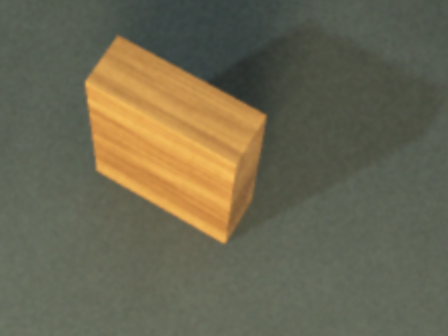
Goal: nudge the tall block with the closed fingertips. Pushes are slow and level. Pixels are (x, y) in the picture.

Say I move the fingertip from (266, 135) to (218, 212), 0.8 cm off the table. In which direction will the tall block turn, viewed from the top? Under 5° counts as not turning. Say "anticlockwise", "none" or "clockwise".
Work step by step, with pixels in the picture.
In the picture, it goes mostly down.
The center of mass is at (174, 145). Projected to the push's height, it's at (174, 177).
The push's line passes right of the center of mass.
Pushing down, right of the center of mass, turns it clockwise.
Answer: clockwise
